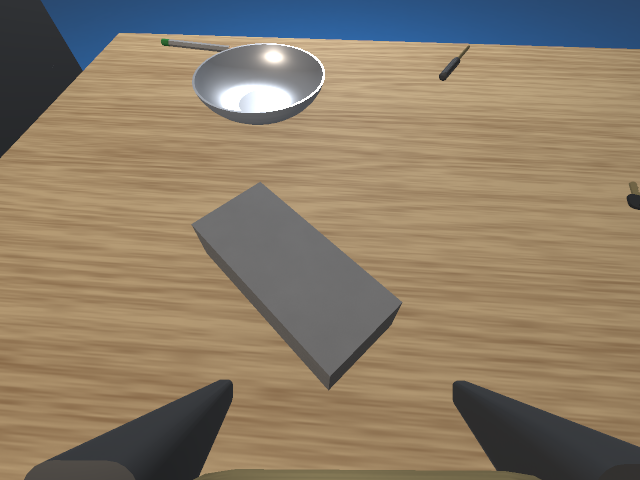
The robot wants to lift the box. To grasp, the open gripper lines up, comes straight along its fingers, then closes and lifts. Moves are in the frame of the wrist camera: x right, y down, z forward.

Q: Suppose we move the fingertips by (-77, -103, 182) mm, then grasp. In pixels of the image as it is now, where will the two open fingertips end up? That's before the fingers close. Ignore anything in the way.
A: (205, 207) and (304, 207)

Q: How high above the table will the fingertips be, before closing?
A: 18 mm

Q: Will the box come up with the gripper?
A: No.

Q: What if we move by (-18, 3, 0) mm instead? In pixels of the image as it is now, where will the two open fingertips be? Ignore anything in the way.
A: (194, 398) and (414, 399)

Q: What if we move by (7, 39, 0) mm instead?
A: (248, 474) and (468, 475)
